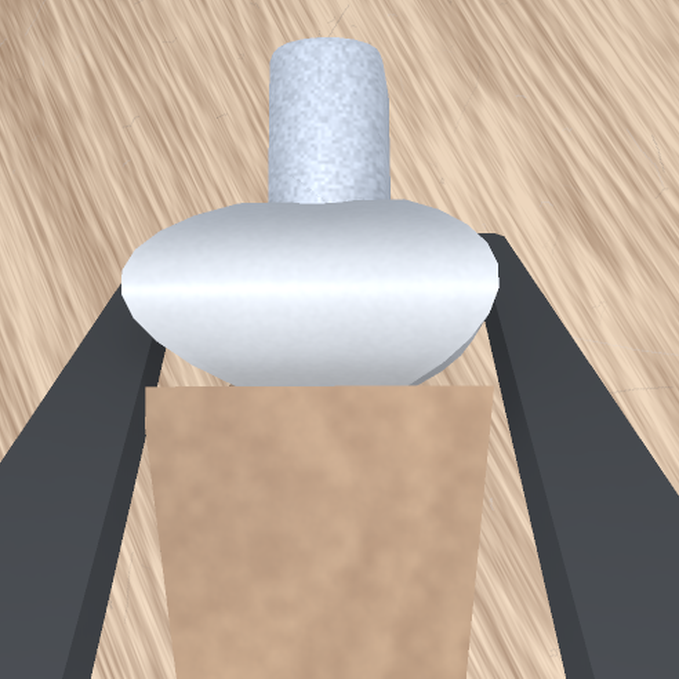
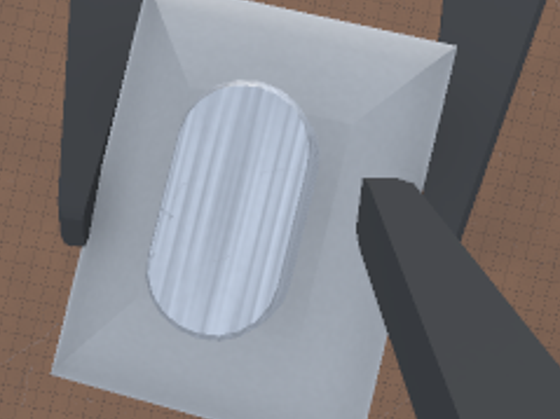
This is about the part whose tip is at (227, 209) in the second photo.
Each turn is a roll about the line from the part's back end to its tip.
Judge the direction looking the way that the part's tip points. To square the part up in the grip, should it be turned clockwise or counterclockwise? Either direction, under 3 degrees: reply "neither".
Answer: clockwise
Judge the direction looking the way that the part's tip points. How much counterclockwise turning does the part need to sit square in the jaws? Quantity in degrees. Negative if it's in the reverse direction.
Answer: -6
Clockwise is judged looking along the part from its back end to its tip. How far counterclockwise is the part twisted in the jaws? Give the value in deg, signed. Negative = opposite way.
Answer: 6
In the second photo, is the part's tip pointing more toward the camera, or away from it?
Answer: toward
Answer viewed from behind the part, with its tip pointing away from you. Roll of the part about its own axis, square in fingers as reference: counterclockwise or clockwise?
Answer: counterclockwise
